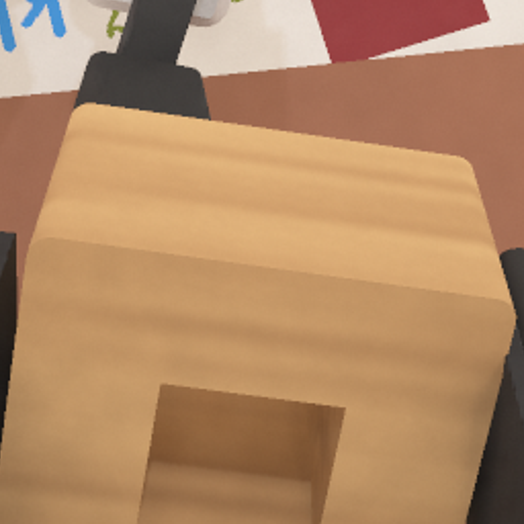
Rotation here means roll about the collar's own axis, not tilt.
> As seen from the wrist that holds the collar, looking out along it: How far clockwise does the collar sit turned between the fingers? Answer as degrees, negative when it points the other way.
7
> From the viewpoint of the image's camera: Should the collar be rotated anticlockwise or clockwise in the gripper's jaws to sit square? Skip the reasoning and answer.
Anticlockwise
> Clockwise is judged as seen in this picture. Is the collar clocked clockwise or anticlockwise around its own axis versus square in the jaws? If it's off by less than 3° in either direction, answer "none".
Clockwise
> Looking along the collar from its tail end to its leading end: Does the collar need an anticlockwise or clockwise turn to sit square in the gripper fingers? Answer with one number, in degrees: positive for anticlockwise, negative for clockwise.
7
